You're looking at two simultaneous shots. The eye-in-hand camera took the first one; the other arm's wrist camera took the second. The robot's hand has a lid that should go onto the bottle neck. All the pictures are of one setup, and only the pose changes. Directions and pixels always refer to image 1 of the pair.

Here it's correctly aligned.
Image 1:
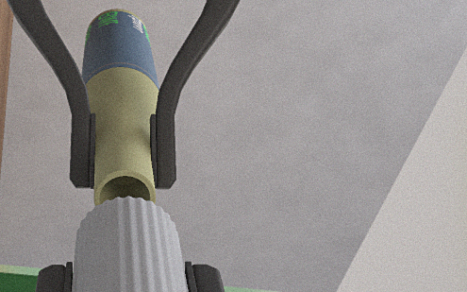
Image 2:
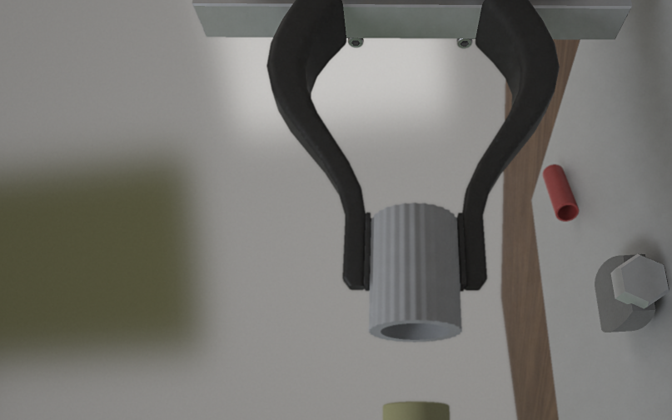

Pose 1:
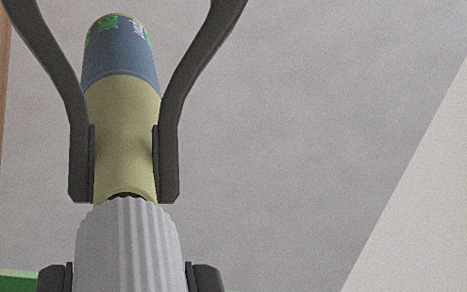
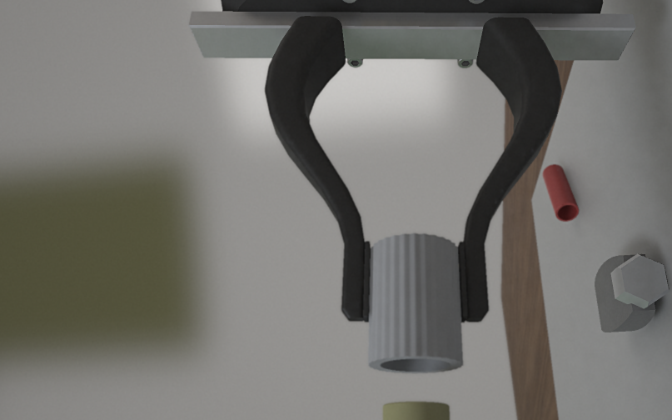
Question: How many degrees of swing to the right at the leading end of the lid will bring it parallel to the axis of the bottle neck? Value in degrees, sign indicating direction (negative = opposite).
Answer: 0
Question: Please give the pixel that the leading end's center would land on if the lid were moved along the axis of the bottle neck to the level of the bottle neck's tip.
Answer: (125, 217)

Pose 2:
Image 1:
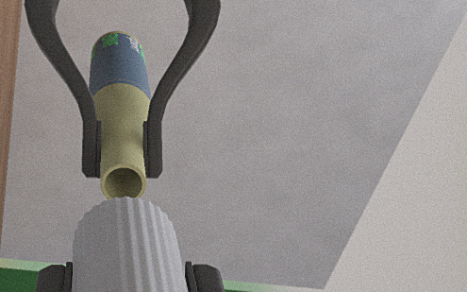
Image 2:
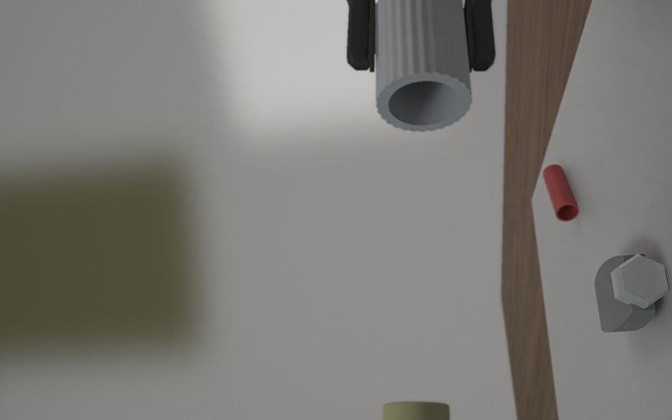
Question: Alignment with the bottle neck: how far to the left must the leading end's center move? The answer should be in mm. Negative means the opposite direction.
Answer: 0
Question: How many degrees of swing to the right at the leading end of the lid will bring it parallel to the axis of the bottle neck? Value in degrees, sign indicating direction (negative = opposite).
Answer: +2
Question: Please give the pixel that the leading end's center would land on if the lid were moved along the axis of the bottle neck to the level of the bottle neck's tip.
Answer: (119, 115)

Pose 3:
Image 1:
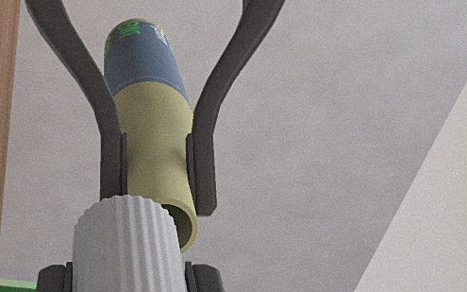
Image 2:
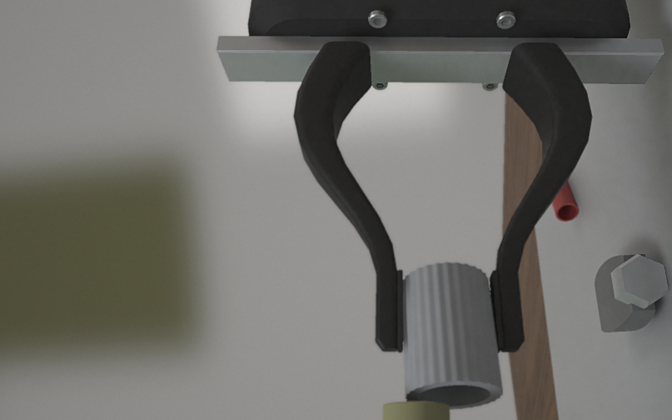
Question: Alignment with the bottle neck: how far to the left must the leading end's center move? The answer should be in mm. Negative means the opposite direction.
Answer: -8
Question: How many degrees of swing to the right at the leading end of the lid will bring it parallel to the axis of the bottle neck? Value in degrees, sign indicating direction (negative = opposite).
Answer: +1
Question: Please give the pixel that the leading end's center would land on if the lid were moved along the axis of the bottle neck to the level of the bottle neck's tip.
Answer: (124, 230)
